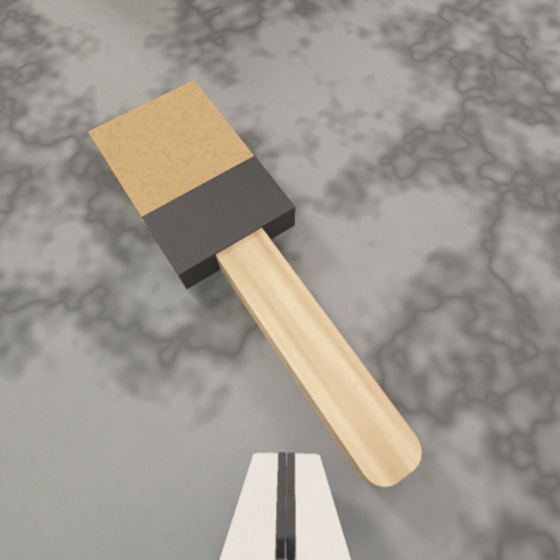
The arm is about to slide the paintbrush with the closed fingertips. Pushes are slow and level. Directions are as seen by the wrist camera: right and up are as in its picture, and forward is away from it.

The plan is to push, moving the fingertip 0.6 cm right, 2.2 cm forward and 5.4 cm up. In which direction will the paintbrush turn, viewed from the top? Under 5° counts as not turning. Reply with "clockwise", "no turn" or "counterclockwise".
counterclockwise
